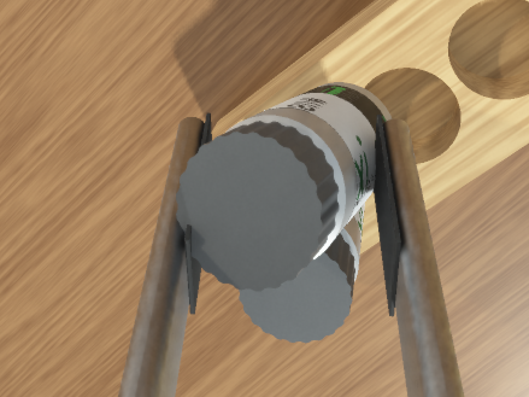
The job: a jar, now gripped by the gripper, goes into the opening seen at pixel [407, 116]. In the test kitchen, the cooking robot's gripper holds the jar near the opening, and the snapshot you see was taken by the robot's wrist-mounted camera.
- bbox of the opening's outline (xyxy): [355, 67, 460, 164]
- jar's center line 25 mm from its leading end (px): (318, 156)
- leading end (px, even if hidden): (343, 137)
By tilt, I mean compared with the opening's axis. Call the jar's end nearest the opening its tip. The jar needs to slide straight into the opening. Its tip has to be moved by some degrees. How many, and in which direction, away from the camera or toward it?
14.8 degrees, toward the camera.
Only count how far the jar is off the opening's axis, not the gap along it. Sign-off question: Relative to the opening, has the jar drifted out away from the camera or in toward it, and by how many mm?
In toward the camera, 4.8 mm
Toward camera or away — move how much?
4.8 mm away from the camera.
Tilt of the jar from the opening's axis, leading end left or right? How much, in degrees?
10.6° right
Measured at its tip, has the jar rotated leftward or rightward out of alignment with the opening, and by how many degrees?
Rightward, 10.6°
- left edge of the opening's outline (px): (355, 110)
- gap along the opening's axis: 27.8 mm
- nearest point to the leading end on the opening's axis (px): (407, 161)
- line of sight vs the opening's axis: 25.2°
